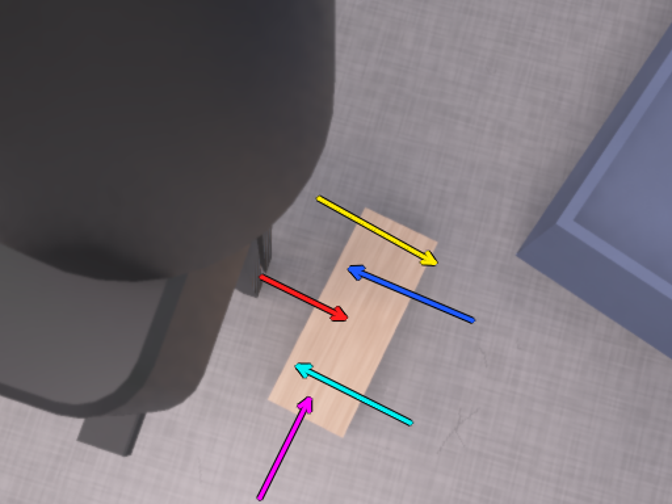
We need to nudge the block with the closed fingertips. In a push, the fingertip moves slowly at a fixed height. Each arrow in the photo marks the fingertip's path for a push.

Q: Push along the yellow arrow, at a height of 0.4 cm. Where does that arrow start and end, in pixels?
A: From (318, 198) to (434, 262)

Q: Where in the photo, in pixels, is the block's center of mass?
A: (353, 324)

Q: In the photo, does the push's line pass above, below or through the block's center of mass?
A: Above it

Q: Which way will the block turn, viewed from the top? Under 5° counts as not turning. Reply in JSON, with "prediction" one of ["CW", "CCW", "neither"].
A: {"prediction": "CW"}
